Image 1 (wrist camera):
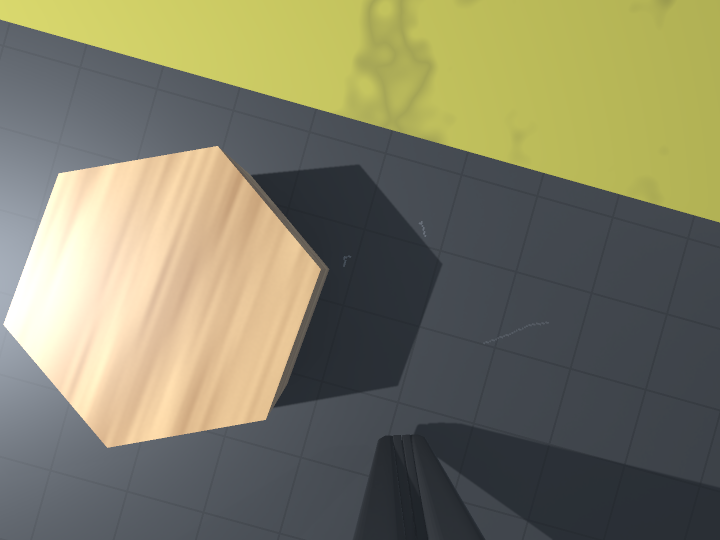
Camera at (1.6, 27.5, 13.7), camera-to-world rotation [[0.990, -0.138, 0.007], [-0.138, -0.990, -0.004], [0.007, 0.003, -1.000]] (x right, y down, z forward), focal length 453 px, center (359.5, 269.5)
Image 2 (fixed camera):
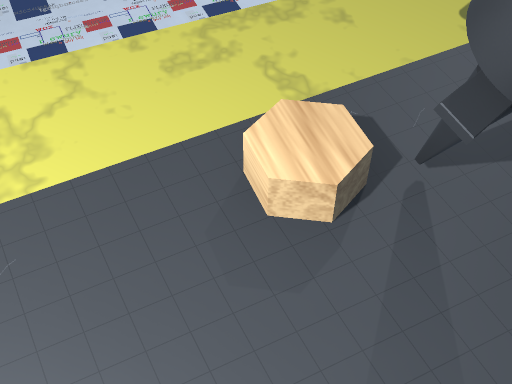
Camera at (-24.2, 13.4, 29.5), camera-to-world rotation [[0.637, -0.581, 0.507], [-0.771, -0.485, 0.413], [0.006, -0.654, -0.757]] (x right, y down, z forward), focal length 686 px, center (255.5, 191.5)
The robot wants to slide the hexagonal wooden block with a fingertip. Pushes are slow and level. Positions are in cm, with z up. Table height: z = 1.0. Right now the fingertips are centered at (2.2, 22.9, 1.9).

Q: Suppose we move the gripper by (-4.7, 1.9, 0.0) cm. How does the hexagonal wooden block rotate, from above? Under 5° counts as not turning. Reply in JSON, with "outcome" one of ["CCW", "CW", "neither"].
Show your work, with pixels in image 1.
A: The push goes from (401, 440) to (212, 392).
In image 1, it goes mostly left.
The center of mass is at (188, 293). Projected to the push's height, it's at (196, 291).
The push's line passes below the center of mass.
Pushing left, below the center of mass, turns it clockwise.
Answer: {"outcome": "CW"}
